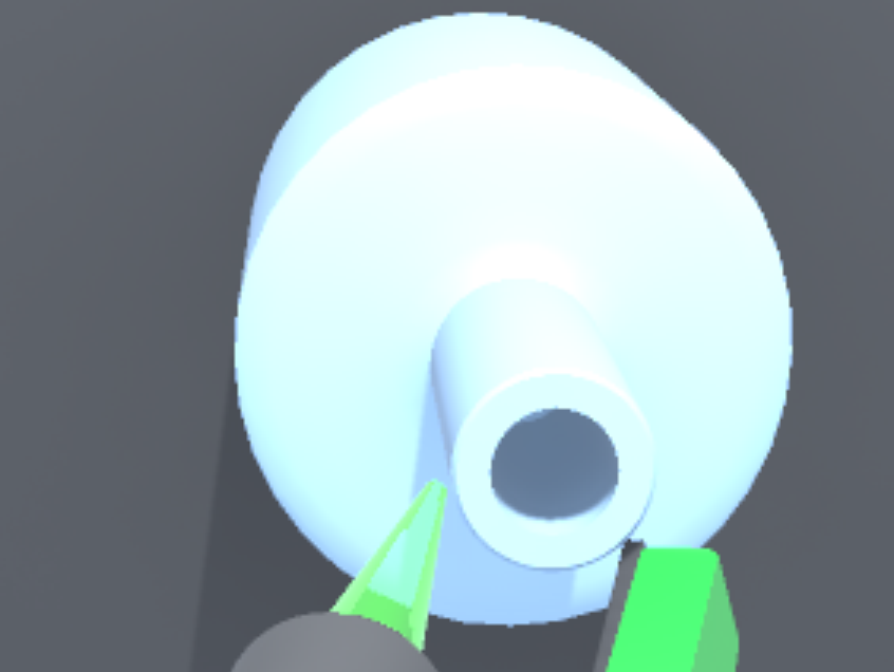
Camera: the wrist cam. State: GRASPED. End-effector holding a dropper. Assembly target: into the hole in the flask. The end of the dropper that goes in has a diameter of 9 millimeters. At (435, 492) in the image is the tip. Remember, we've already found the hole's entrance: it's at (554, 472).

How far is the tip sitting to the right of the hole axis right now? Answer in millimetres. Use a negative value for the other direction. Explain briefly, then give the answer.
Tip at (435, 492), hole at (554, 472)
Gap along the axis ≈ 2.1 mm
Pushed straight in, it lands at (434, 485)
Its miss has a component of 120.3 px left
Scale that way ≈ 13.02 px/mm
Offset = 120.3 / 13.02 = 9.2 mm
Answer: -9.2

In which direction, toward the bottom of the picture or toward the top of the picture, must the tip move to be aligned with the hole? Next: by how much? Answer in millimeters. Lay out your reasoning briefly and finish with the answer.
Tip at (435, 492), hole at (554, 472)
Gap along the axis ≈ 2.1 mm
Pushed straight in, it lands at (434, 485)
Its miss has a component of 13.3 px toward the bottom of the picture
Scale that way ≈ 12.86 px/mm
Offset = 13.3 / 12.86 = 1.0 mm
Answer: 1.0 mm up

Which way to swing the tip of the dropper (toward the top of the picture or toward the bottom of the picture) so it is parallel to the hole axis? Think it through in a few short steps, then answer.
Tip at (435, 492)
30 mm back along its center line: (372, 640)
If it were straight, that would be at (452, 594)
The difference has a component of 48.3 px toward the bottom of the picture
At about 14.52 px/mm, that's 48.3 / 14.52 = 3.3 mm
Its back end leans asin(3.3 / 30) = 6° that way, so its tip points toward the top of the picture
Answer: down
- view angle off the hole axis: 13°
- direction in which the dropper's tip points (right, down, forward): [0.16, -0.46, 0.87]
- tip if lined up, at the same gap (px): (556, 478)
